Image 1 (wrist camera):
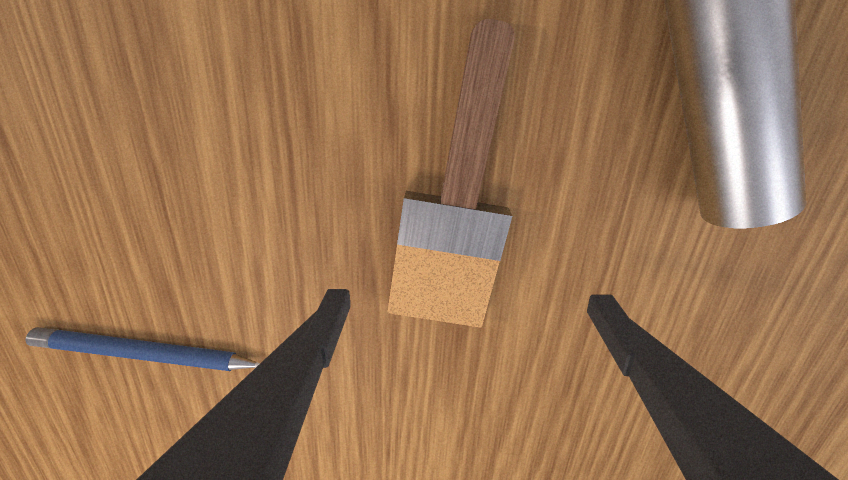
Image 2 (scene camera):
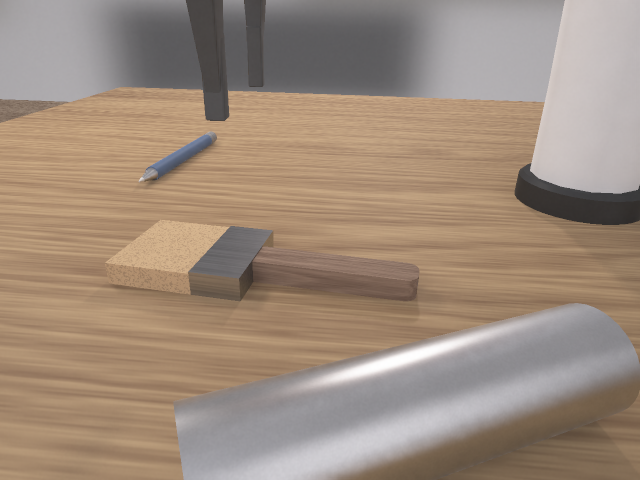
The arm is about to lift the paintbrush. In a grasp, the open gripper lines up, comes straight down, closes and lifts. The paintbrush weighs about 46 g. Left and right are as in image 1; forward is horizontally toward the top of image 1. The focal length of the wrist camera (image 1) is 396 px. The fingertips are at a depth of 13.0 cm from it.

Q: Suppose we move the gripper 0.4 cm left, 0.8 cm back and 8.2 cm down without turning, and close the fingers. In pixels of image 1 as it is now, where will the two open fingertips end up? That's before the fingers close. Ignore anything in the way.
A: (376, 225) and (525, 227)

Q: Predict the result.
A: It's held firmly, and lifts cleanly.

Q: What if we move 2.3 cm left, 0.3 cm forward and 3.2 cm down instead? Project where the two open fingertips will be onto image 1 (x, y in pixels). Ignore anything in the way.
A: (310, 247) and (504, 251)

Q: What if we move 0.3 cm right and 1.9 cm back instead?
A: (363, 344) and (587, 350)

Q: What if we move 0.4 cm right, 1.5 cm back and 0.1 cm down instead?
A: (365, 333) and (589, 338)

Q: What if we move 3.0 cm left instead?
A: (262, 296) and (496, 301)

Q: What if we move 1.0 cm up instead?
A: (343, 315) and (598, 321)

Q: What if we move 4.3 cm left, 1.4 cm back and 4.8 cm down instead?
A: (282, 263) and (450, 267)

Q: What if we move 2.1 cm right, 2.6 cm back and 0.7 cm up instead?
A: (413, 375) and (645, 381)
